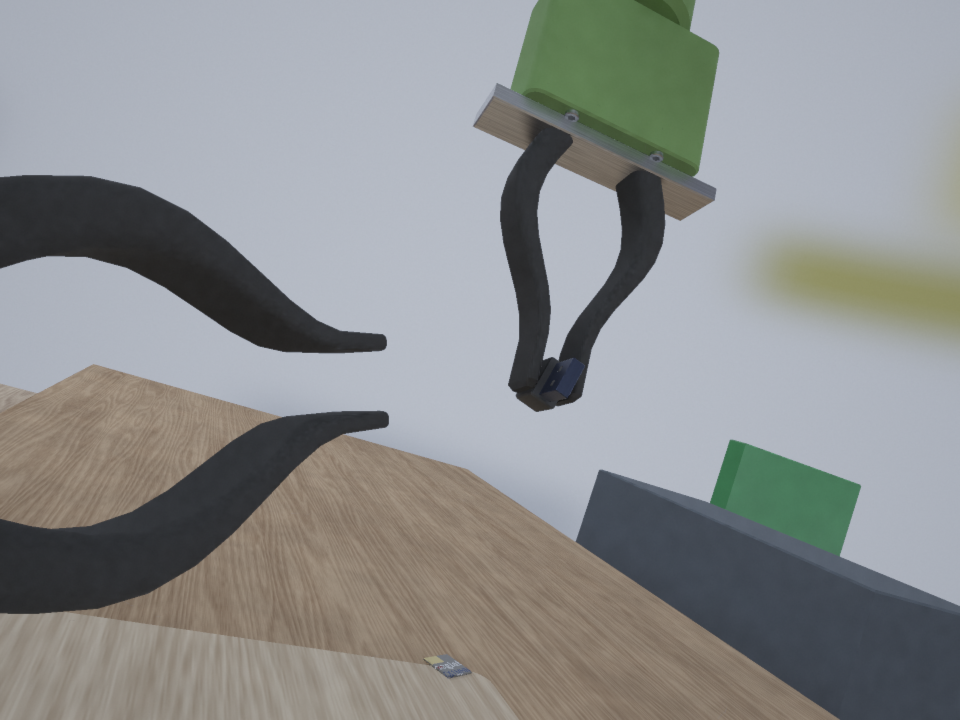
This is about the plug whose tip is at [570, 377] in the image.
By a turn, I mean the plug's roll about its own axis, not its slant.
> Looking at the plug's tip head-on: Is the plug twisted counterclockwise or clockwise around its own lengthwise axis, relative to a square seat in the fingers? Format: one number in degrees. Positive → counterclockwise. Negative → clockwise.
-16
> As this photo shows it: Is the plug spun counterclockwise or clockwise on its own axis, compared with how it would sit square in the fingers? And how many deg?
Clockwise, 16°
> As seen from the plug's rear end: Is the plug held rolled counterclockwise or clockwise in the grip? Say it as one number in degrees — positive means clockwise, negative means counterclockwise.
-16
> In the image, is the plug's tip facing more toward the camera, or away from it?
Toward
